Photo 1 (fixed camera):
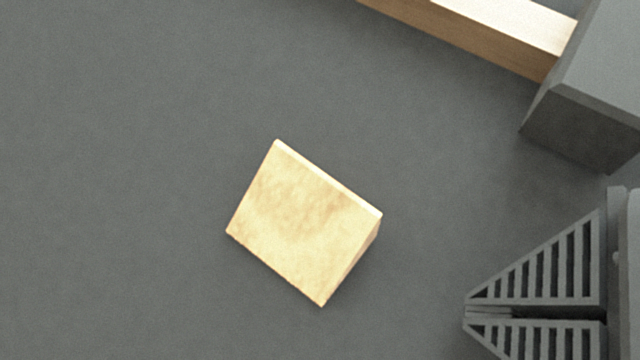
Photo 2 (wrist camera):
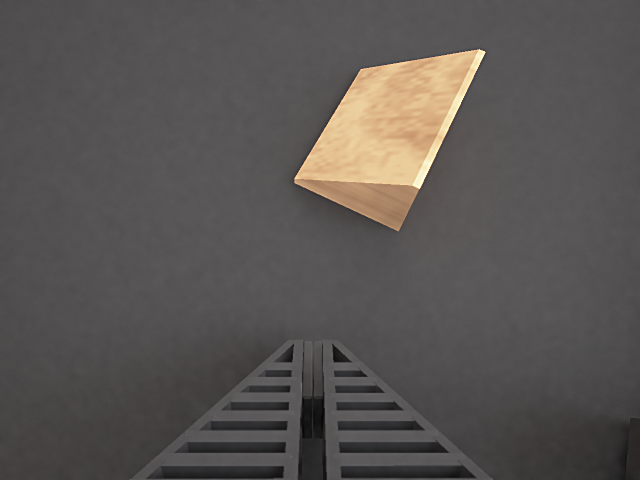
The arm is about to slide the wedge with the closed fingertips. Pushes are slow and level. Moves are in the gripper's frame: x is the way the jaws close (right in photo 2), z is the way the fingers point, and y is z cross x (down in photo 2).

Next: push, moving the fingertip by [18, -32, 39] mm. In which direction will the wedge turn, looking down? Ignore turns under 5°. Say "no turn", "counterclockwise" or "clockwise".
no turn
